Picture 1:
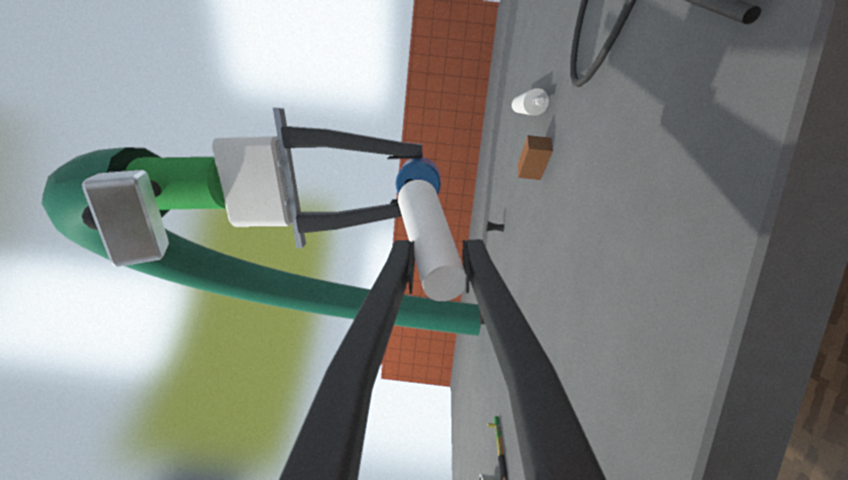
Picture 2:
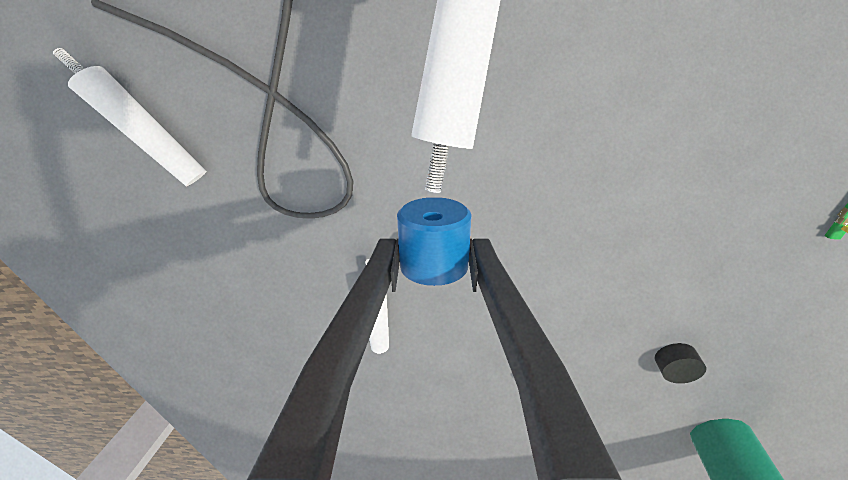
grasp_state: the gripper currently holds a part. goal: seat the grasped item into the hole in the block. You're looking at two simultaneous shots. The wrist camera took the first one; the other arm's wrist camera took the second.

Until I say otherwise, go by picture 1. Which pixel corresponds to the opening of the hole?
[410, 184]
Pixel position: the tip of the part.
[413, 186]
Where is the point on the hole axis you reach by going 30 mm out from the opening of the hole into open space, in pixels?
[407, 191]
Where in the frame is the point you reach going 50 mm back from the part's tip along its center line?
[423, 215]
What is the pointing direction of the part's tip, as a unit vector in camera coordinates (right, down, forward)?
[-0.17, -0.50, 0.85]
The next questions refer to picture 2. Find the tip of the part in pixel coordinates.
[432, 190]
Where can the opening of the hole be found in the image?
[432, 216]
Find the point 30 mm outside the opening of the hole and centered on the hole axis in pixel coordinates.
[432, 153]
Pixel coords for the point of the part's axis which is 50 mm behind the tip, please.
[454, 74]
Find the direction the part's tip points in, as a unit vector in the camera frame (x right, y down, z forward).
[-0.19, 0.92, 0.34]
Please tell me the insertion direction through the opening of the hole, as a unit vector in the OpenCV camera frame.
[0.00, 0.86, 0.51]
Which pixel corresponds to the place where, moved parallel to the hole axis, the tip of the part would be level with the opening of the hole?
[432, 212]
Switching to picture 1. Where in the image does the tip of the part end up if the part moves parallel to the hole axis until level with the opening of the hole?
[414, 184]
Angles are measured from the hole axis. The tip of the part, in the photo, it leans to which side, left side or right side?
left
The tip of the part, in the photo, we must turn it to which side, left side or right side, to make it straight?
right
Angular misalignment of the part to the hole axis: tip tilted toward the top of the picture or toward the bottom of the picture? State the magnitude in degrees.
up, 10 deg
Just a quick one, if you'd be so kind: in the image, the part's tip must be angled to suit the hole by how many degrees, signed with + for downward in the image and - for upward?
+10°
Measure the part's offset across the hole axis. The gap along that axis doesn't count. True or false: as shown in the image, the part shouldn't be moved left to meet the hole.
False
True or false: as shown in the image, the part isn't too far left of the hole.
True
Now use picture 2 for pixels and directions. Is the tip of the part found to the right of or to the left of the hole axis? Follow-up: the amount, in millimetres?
right, 0.1 mm
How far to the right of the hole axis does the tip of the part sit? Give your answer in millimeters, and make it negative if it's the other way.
0.1
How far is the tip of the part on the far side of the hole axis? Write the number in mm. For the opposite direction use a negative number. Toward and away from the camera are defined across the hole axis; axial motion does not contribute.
3.7
